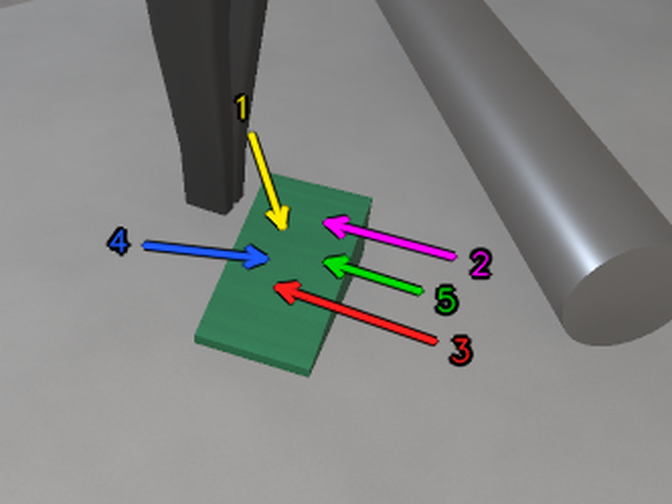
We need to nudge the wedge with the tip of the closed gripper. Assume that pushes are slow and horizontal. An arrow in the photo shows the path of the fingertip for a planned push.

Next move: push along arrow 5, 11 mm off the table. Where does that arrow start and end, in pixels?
From [419, 291] to [327, 262]

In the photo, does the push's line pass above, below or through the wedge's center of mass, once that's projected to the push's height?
Through it

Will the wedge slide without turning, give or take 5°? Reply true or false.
true
